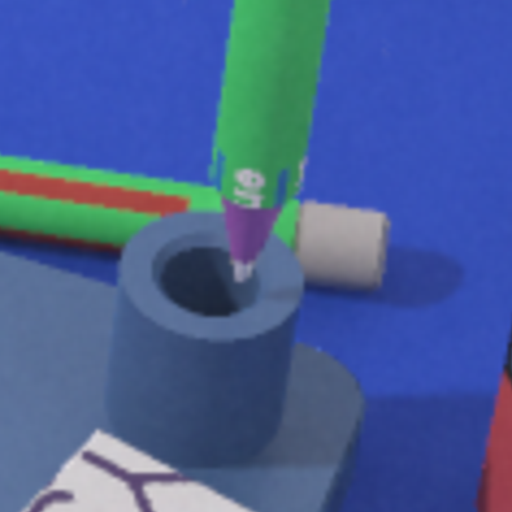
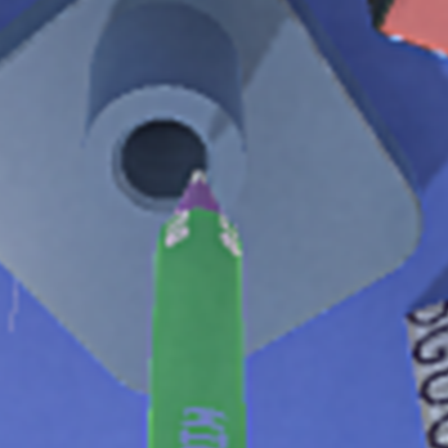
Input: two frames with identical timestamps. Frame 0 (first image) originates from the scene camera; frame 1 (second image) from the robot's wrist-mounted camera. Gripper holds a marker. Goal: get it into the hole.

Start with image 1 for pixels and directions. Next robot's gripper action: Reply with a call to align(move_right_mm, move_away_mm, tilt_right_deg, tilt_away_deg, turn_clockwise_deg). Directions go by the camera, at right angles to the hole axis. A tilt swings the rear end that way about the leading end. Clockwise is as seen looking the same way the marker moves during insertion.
align(-3.7, 3.3, 0, -1, 0)
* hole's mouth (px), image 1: (211,274)
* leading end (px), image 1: (240,279)
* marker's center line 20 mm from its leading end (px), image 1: (257,164)
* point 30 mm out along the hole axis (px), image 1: (235,103)
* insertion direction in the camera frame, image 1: [0.01, 0.73, 0.68]
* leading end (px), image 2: (199,173)
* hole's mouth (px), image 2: (164,165)
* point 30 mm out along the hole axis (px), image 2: (162,294)
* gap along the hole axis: 3.1 mm
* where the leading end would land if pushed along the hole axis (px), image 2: (198,161)
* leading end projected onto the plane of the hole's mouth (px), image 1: (238,296)
